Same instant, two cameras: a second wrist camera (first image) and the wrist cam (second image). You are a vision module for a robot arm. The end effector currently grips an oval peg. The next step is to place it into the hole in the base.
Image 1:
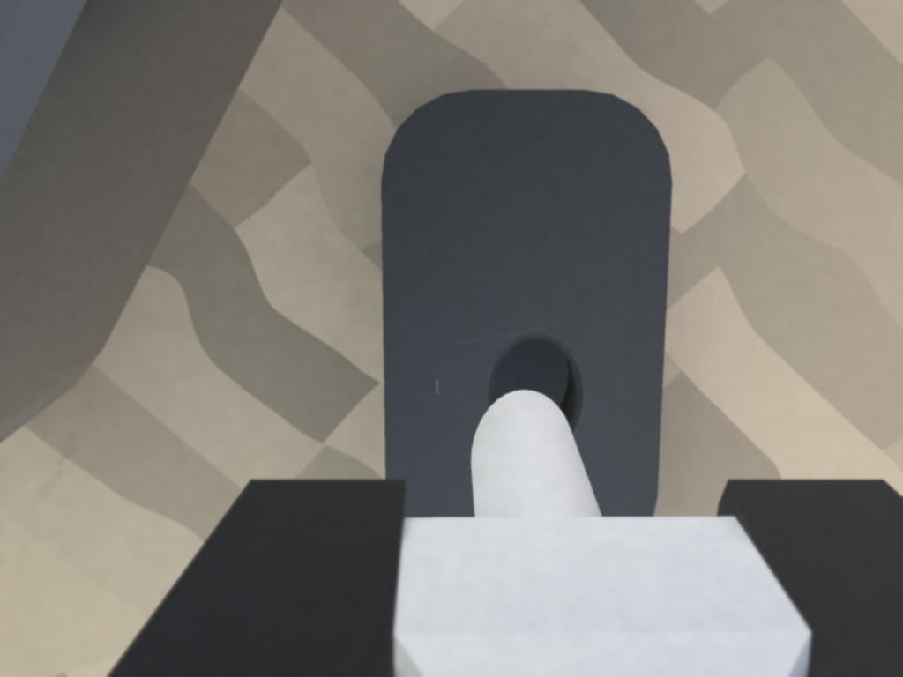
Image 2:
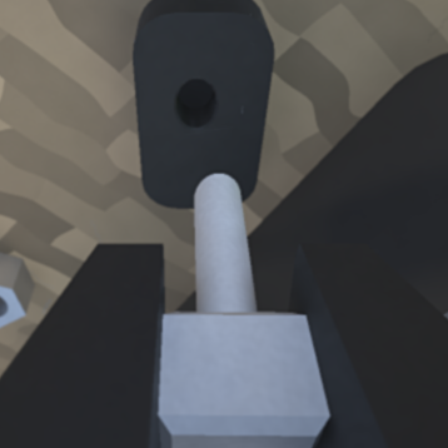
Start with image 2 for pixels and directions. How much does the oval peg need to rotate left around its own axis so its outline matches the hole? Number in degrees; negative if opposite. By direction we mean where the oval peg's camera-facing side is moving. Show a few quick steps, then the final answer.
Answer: Across its tip, its midline runs from [198, 196] to [235, 196]
Matched to the hole, that would run from [198, 196] to [235, 196]
So it's rolled about 0°
Final answer: 0

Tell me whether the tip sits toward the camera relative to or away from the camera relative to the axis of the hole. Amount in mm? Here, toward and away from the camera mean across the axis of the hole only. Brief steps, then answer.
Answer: Image 2: tip at [217, 196], hole at [196, 105]
Image 1: tip at [522, 457], hole at [535, 396]
Let g be the gap along the axis, d the offset away from image 2's camera, and s the offset to the right in image 2
s ≈ 2.3 mm
In image 2 it looks 12.7 mm out along the axis: 0.5 g + 0.86 d - 0.02 s = 12.7
In image 1 it looks 3.4 mm out along the axis: 0.29 g - 0.94 d - 0.18 s = 3.4
Solving: g = 21.2 mm, d = 2.5 mm
Final answer: away, 2.5 mm

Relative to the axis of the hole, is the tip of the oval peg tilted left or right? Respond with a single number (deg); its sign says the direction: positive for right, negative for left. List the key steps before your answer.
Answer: Tip at [217, 196]
30 mm back along its center line: [235, 419]
If it were straight, that would be at [237, 422]
The difference has a component of 2.1 px left
At about 11.4 px/mm, that's 2.1 / 11.4 = 0.2 mm
Its tail end leans asin(0.2 / 30) = 0° that way
Final answer: 0

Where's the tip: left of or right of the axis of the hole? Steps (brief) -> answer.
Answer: Tip at [217, 196], hole at [196, 105]
Gap along the axis ≈ 21.2 mm
Pushed straight in, it lands at [210, 116]
Its miss has a component of 13.1 px right
Scale that way ≈ 5.74 px/mm
Offset = 13.1 / 5.74 = 2.3 mm
Final answer: right

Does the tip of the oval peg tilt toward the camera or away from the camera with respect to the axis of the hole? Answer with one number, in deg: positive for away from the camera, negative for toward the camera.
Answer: 1
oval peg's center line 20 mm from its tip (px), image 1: [555, 619]
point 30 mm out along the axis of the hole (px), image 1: [578, 551]
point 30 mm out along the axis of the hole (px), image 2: [201, 231]
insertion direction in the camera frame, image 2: [0.00, -0.64, 0.77]
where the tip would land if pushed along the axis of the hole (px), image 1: [505, 370]
